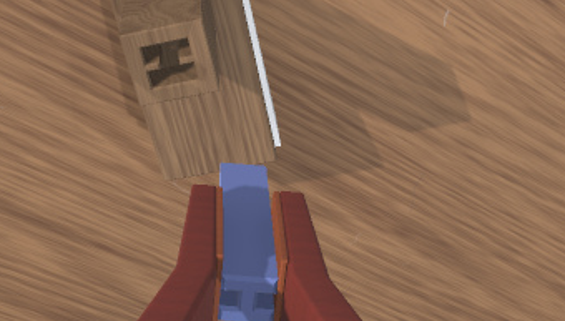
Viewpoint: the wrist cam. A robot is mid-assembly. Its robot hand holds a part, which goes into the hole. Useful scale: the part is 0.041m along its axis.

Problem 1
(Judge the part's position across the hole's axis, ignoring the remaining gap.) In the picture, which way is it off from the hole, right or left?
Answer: right

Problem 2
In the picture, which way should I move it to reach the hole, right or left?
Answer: left

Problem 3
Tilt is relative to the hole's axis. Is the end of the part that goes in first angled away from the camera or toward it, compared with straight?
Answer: away

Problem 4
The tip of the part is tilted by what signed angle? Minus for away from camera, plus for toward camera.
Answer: -6°

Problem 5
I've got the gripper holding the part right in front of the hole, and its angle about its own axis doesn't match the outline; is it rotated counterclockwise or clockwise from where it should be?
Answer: It's rotated 17° clockwise from where it should be.

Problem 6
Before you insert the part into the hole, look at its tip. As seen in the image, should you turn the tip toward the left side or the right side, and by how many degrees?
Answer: The left side, 2 degrees

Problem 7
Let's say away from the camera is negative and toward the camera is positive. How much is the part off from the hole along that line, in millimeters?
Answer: -17.7 mm
